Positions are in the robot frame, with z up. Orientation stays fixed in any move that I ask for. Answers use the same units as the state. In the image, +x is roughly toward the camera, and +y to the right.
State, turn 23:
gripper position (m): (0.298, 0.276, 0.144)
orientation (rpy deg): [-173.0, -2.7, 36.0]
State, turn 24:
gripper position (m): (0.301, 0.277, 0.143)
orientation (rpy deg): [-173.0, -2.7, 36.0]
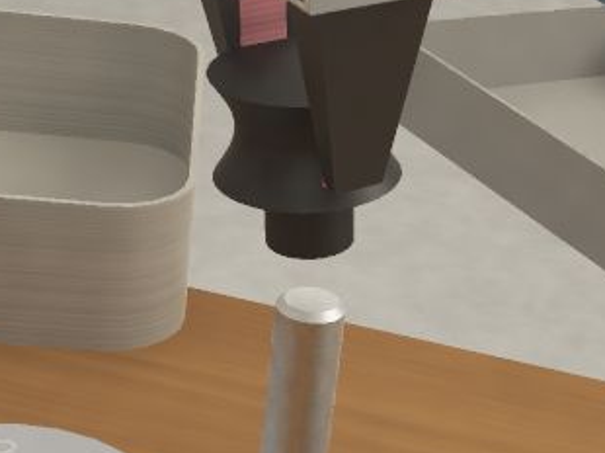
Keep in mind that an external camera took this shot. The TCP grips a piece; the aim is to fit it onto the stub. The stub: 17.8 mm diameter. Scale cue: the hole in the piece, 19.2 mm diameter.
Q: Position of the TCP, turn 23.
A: (0.298, 0.276, 0.144)
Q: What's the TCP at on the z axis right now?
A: 0.143
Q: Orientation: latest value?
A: [-173.0, -2.7, 36.0]
